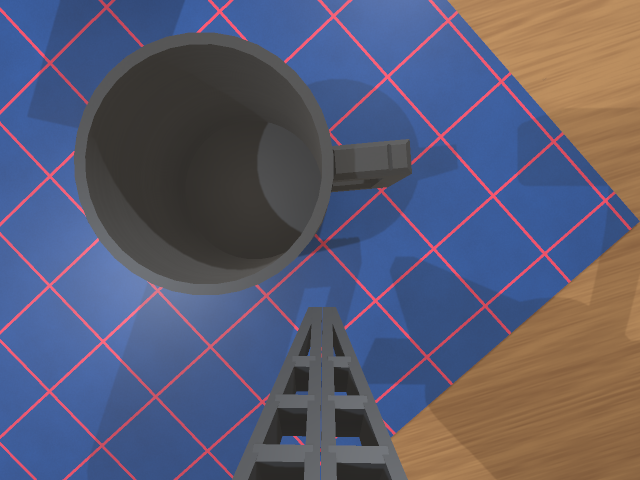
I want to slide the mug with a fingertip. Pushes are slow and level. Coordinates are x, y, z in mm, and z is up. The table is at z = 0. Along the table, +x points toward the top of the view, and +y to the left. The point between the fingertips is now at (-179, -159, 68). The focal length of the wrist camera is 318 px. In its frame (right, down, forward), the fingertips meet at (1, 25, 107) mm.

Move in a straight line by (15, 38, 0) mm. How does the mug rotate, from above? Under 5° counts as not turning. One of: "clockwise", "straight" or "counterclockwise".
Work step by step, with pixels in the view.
The push goes from (322, 314) to (209, 271).
In the view, it goes mostly left.
The center of mass is at (253, 183). Projected to the push's height, it's at (229, 169).
The push's line passes below the center of mass.
Pushing left, below the center of mass, turns it clockwise.
Answer: clockwise
